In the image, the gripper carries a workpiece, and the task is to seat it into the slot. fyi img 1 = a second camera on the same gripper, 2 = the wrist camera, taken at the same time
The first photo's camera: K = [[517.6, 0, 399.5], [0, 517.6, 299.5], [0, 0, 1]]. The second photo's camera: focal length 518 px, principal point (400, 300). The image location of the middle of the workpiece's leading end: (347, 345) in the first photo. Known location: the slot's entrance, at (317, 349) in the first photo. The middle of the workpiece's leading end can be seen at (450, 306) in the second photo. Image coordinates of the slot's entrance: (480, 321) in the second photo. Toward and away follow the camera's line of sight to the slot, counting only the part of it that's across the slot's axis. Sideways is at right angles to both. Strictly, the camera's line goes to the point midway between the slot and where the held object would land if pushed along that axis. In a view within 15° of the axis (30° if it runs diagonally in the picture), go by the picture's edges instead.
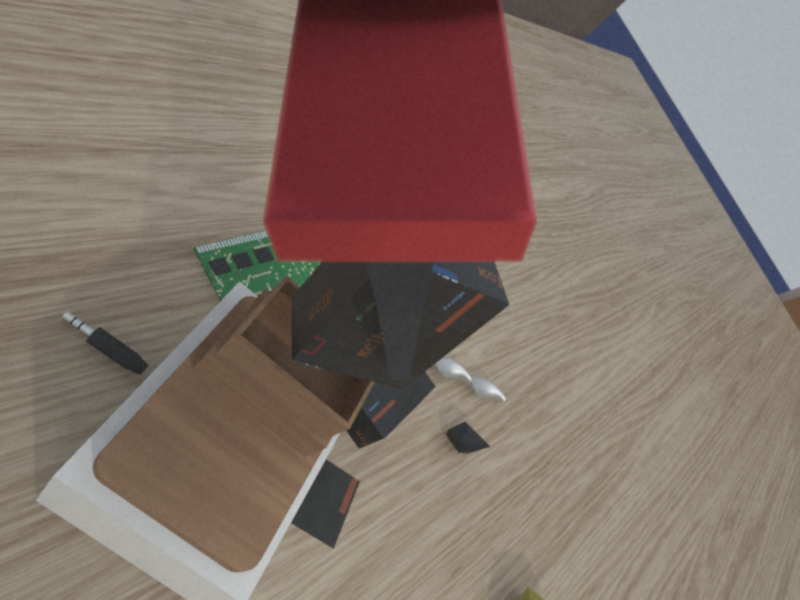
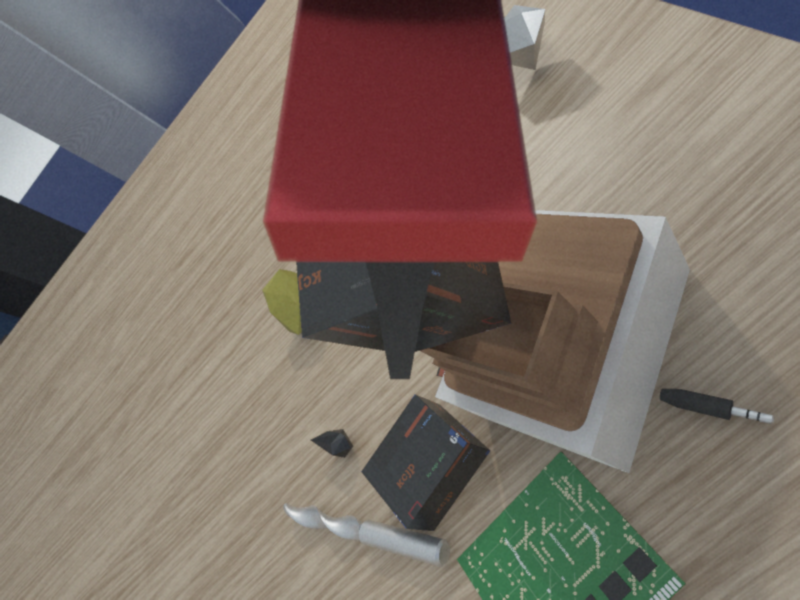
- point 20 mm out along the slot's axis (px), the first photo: (346, 327)
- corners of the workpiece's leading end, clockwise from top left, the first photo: (290, 298), (392, 332), (401, 390), (291, 361)
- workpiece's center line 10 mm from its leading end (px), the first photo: (364, 328)
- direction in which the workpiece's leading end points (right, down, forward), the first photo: [-0.60, 0.57, 0.56]
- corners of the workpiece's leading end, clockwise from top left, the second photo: (398, 291), (496, 253), (511, 323), (407, 354)
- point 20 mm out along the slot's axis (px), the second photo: (451, 301)
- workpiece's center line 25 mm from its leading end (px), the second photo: (408, 292)
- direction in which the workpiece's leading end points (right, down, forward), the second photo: [0.60, 0.18, 0.78]
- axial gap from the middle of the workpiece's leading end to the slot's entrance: 13.3 mm
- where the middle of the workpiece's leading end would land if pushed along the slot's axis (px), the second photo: (469, 319)
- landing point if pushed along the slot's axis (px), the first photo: (327, 358)
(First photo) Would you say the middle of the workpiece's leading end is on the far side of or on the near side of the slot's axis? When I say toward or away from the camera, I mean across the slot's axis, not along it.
far side
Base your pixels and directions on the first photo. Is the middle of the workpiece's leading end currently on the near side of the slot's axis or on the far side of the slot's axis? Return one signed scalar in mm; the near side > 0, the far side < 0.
-1.6
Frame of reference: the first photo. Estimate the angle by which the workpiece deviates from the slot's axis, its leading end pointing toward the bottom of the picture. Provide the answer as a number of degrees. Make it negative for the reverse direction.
7
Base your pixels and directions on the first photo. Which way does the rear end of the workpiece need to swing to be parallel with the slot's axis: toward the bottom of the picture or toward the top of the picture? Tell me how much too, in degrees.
7° down
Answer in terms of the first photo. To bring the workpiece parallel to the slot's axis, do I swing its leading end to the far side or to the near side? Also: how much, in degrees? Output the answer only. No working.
9° to the far side
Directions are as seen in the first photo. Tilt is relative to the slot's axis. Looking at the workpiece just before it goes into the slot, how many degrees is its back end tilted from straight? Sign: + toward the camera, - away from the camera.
-9°
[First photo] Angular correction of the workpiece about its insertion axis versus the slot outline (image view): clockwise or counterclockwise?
clockwise
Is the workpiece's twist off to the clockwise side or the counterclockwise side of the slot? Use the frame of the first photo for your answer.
counterclockwise
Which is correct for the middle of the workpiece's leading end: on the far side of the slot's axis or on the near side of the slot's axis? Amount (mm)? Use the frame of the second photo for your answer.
4.7 mm to the far side
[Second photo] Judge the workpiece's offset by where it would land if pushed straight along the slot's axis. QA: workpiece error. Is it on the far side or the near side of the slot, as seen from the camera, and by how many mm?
Far side, 4.7 mm
